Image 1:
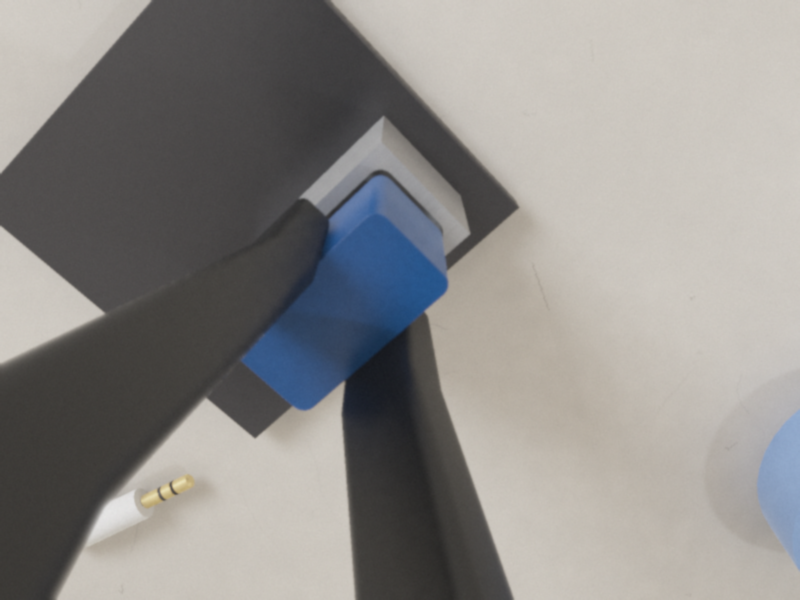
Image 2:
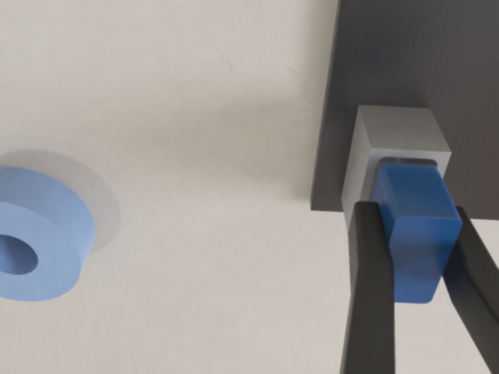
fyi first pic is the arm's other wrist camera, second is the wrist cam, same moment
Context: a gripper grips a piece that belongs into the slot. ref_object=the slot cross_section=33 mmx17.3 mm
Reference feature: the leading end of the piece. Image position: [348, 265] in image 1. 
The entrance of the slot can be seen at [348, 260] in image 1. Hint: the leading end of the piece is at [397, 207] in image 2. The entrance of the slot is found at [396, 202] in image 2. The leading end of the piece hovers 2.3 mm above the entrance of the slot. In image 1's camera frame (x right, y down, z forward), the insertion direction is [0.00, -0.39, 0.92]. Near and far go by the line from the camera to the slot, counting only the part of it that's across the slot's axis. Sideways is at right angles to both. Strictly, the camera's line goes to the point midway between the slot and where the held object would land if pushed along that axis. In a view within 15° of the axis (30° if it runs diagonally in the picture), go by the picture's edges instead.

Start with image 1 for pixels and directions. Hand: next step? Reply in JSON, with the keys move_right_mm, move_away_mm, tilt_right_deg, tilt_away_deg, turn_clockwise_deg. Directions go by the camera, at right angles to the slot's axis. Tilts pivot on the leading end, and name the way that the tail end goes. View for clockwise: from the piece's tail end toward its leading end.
{"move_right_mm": -0.1, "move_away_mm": 0.0, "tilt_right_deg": 0, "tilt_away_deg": 0, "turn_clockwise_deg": 0}

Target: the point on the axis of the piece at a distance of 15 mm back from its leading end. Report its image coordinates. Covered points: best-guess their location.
[342, 298]

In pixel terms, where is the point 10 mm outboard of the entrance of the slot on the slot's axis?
[345, 281]

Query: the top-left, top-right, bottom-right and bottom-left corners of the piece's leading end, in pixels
[251, 292], [381, 170], [447, 237], [318, 353]

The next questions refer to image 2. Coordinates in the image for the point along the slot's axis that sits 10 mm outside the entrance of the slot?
[403, 225]

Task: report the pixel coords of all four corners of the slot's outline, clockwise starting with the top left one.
[378, 156], [439, 159], [412, 243], [358, 241]

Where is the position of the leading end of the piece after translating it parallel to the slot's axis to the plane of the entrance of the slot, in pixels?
[396, 202]

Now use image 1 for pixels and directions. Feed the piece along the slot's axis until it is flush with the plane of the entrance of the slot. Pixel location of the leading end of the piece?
[348, 261]
